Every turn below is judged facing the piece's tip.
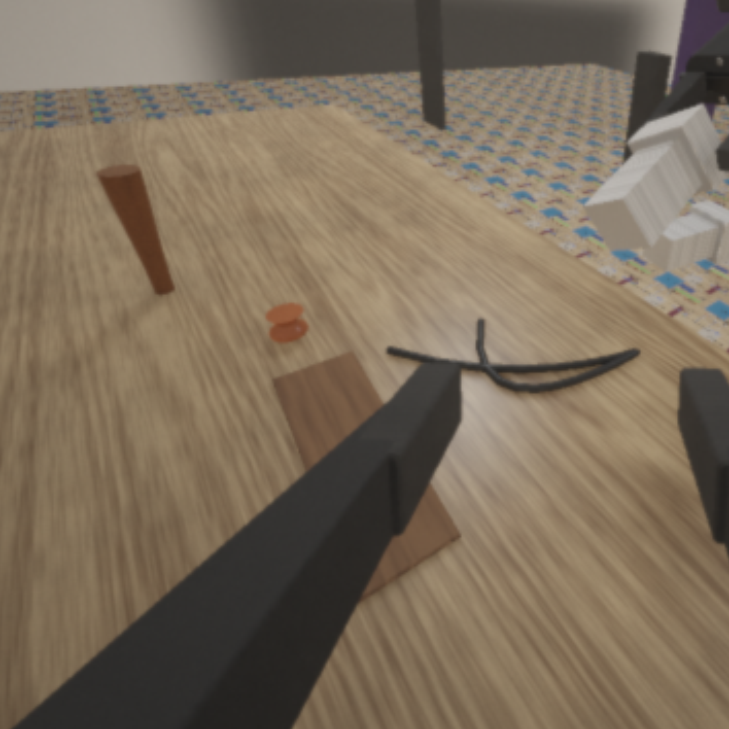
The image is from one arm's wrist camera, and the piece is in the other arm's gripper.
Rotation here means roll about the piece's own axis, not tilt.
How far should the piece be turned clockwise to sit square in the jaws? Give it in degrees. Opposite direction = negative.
+21
